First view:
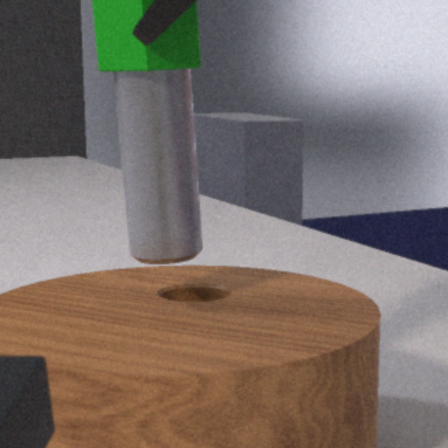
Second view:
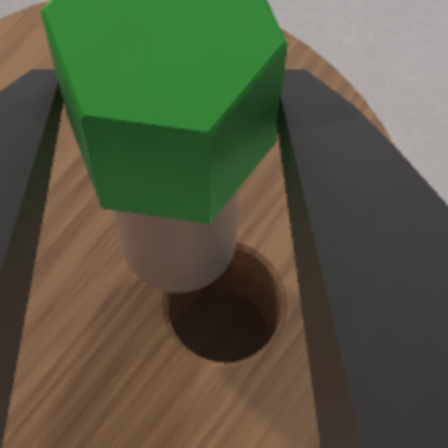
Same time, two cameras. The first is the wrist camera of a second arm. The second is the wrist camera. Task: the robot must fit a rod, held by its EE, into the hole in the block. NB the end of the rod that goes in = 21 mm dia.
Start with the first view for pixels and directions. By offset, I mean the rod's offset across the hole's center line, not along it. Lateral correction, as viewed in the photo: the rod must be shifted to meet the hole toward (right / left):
Right
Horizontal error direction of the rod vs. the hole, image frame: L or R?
L
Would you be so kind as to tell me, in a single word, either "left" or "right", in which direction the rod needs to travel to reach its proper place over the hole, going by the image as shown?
right
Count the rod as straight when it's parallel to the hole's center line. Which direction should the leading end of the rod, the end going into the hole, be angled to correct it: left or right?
left
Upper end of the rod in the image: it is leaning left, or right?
left
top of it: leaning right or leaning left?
left
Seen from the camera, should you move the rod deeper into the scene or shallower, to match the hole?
Deeper
